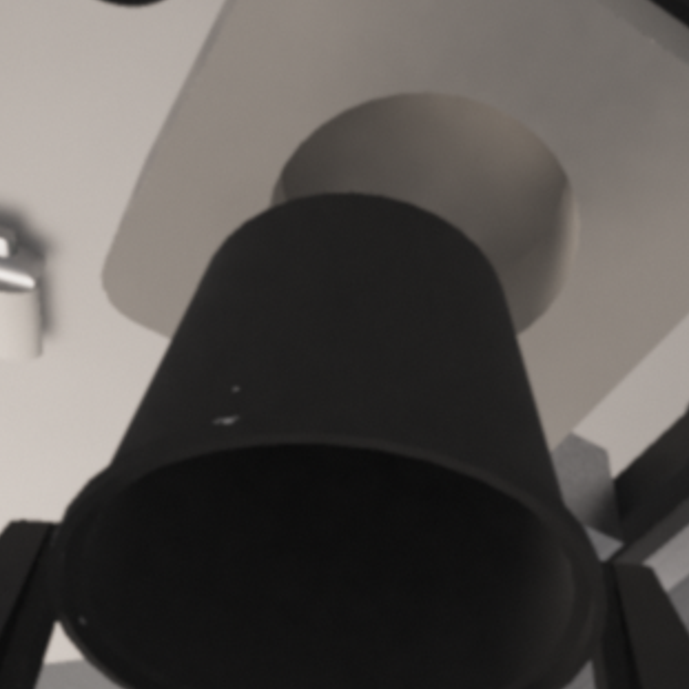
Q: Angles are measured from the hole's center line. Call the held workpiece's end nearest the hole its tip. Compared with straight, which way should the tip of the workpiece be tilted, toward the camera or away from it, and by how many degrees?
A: Away from the camera, 4.8°
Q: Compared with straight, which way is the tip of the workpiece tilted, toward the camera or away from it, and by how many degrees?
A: Toward the camera, 4.8°
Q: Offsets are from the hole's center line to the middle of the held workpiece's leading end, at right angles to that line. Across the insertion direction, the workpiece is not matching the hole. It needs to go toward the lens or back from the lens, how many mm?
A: Toward the lens, 2.7 mm.
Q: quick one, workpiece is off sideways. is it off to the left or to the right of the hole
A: to the left
